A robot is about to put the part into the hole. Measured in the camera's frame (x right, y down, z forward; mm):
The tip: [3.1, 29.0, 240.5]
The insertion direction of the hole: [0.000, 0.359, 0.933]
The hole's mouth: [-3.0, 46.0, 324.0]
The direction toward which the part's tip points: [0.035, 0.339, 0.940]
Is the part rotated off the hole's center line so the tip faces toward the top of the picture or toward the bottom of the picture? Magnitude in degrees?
Up, 1 degree

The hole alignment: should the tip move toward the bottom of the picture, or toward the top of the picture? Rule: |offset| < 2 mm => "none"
Up

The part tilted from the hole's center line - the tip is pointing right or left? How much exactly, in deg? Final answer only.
Right, 2 degrees

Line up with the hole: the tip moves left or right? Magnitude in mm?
Left, 6.0 mm
